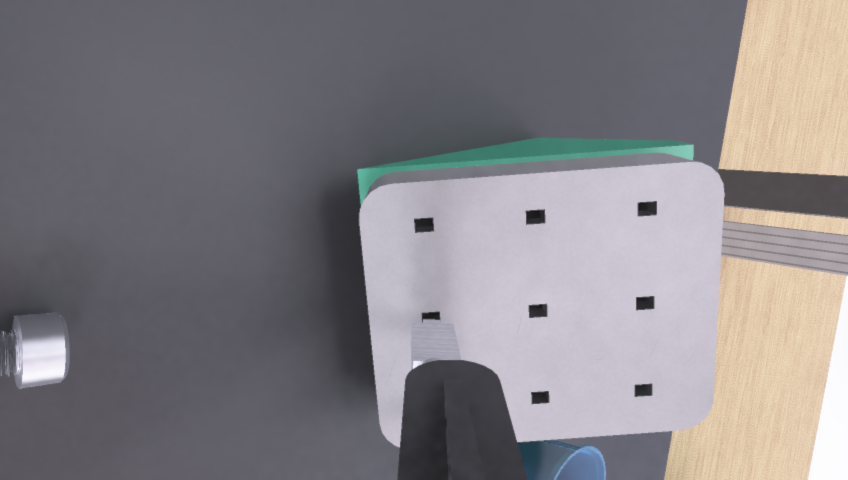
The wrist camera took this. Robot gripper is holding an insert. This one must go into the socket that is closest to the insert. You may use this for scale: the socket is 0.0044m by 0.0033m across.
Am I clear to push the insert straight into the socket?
Not yet. Turn the insert 7.5° counterclockwise, as seen from its back end. Then guide it straight in.
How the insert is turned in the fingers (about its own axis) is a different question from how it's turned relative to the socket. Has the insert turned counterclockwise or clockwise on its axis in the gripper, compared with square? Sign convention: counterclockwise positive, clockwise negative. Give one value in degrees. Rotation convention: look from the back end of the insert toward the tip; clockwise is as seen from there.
-3.4
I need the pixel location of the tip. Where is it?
[430, 323]
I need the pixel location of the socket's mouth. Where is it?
[431, 318]
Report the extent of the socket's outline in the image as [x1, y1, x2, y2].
[421, 311, 440, 325]
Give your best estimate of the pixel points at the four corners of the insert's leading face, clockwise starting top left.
[425, 319], [436, 319], [436, 327], [424, 327]
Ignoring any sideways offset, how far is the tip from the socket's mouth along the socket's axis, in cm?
0.3 cm
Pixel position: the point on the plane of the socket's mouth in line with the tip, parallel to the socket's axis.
[430, 319]
